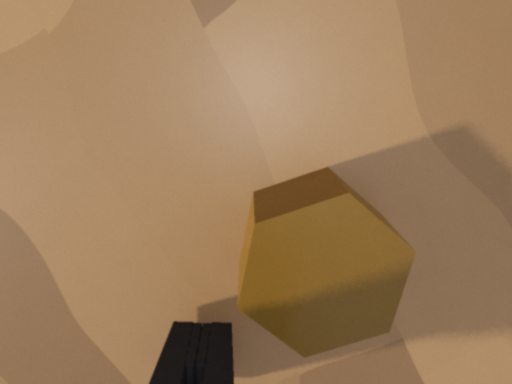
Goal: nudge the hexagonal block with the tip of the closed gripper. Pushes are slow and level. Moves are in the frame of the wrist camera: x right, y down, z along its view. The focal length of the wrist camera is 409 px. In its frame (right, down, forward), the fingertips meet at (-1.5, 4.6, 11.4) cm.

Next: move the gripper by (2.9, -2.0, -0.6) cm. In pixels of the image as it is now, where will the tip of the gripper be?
(309, 289)

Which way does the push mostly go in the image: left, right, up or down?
right

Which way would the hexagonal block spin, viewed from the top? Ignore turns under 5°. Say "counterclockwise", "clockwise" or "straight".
counterclockwise
